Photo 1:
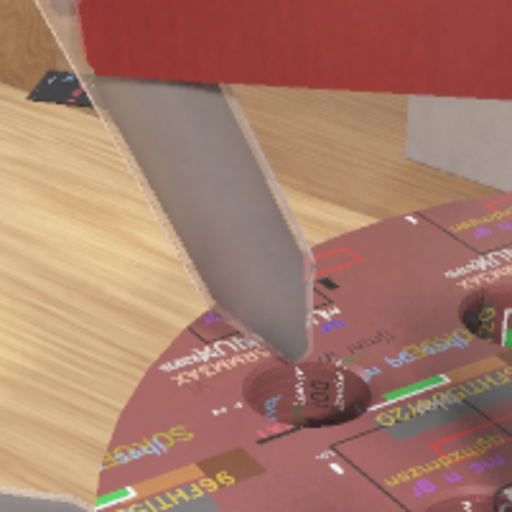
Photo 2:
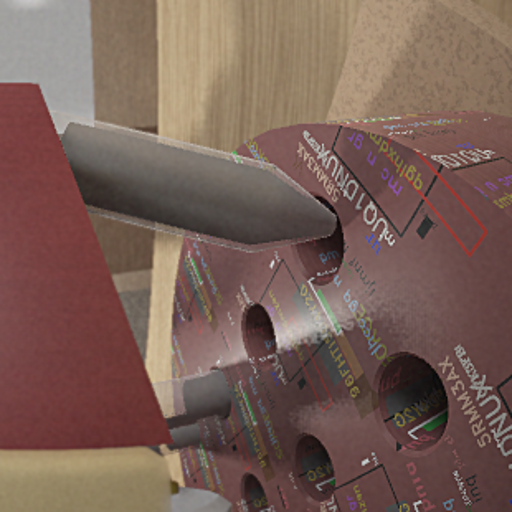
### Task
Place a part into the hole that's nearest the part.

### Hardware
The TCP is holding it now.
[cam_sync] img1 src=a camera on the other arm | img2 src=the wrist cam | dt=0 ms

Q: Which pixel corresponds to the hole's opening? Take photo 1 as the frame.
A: [310, 389]

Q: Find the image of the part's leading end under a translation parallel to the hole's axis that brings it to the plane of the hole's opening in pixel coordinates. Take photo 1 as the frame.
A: [298, 359]

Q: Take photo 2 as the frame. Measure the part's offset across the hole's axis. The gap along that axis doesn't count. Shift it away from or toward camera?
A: Away

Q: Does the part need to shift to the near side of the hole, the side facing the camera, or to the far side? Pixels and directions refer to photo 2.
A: far

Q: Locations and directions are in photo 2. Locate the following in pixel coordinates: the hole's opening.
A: [314, 239]

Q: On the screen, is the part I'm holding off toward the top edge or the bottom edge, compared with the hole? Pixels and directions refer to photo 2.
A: top

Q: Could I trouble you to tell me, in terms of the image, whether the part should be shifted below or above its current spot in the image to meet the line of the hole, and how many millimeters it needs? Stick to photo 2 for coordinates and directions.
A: Below, 2 mm

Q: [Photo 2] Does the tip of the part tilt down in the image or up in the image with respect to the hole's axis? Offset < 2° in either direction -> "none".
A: down

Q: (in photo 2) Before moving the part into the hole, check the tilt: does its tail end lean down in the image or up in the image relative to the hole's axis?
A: up

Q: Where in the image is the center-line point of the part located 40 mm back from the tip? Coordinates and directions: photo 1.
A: [189, 147]

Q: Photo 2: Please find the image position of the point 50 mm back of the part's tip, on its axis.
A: [86, 164]

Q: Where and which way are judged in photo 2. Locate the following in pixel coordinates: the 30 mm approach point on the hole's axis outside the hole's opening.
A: [186, 264]

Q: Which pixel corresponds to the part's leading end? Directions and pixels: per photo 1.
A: [298, 353]

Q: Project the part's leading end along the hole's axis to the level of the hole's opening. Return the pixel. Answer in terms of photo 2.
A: [335, 224]

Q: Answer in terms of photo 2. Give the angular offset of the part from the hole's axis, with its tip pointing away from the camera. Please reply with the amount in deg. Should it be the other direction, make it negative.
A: -11

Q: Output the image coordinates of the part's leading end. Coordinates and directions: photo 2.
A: [331, 225]
